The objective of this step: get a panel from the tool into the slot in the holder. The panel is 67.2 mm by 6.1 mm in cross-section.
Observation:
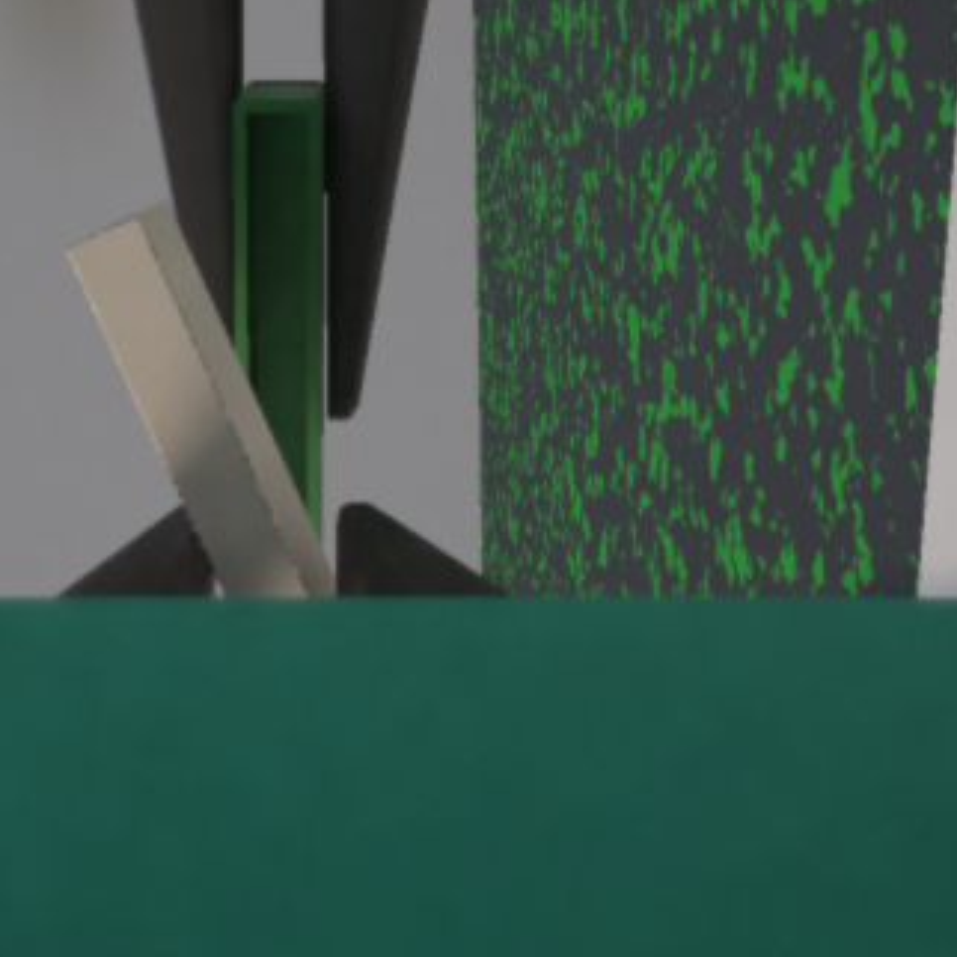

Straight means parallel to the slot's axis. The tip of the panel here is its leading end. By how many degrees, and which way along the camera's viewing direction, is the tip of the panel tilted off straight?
8° away from the camera

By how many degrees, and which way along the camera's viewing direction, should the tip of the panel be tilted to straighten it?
8° toward the camera

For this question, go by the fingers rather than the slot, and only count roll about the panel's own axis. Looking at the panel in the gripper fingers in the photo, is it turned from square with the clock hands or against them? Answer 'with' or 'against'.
against

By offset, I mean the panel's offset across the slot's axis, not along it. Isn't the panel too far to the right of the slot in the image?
Yes

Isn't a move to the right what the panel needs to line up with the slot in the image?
No

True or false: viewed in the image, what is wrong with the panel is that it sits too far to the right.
True

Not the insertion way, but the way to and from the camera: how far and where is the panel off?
5 mm too far from the camera

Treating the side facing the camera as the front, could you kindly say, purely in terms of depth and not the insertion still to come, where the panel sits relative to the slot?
Behind it

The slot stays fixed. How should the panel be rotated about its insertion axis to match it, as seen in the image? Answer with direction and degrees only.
clockwise 24 degrees

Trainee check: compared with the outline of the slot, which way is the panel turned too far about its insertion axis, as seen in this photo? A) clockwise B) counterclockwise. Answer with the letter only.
B

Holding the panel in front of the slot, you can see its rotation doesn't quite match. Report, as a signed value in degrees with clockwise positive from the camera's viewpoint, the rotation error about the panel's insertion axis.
-24 degrees

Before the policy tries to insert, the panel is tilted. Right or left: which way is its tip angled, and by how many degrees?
Left, 2 degrees
